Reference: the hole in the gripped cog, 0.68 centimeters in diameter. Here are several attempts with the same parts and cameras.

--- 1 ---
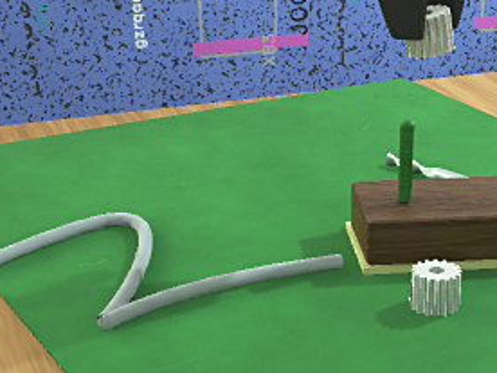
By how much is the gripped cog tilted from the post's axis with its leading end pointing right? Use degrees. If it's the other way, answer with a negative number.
11
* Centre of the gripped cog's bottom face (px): (430, 50)
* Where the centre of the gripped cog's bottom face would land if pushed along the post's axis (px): (427, 110)
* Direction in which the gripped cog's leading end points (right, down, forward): [0.18, 0.81, 0.56]

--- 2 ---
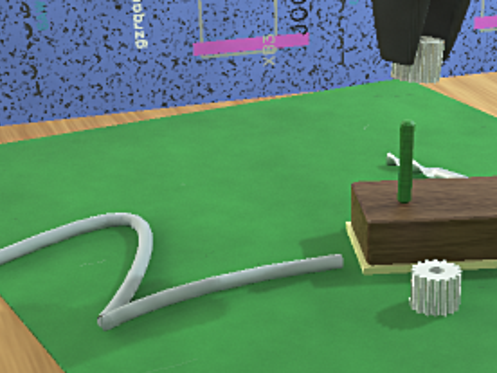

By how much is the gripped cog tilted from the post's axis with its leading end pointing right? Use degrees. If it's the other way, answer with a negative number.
-4
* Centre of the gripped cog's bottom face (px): (415, 78)
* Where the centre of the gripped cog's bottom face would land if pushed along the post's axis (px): (413, 121)
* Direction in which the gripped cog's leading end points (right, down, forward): [-0.09, 0.89, 0.45]

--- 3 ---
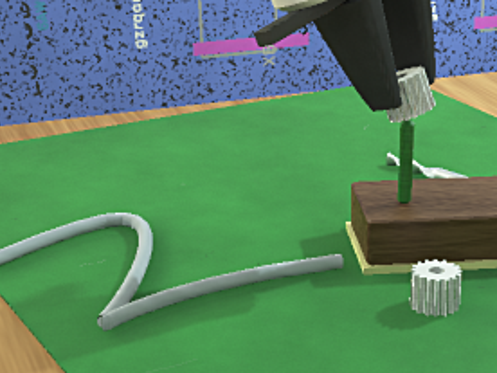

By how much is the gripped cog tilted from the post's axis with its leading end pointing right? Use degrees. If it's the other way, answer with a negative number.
21
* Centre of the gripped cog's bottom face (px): (412, 112)
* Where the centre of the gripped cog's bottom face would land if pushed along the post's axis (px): (411, 123)
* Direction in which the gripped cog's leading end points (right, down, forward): [0.35, 0.82, 0.45]

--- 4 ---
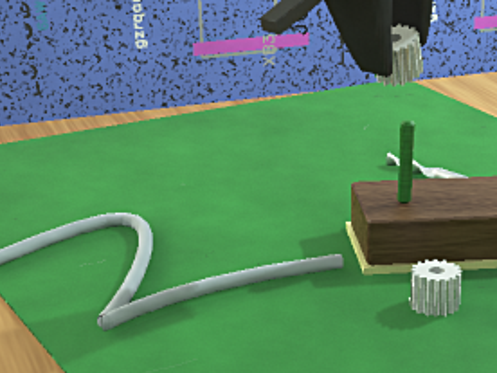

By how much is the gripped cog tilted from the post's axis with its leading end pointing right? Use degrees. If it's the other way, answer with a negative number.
10
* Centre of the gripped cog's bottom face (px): (399, 72)
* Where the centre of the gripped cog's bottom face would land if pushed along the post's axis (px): (397, 120)
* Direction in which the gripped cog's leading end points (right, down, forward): [0.18, 0.65, 0.74]

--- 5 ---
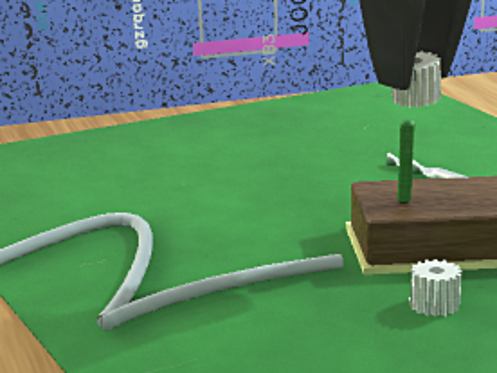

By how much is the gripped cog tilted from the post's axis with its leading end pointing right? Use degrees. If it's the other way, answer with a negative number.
5
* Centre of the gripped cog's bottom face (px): (416, 97)
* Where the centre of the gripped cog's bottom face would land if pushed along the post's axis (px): (415, 122)
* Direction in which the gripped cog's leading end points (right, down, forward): [0.09, 0.78, 0.62]
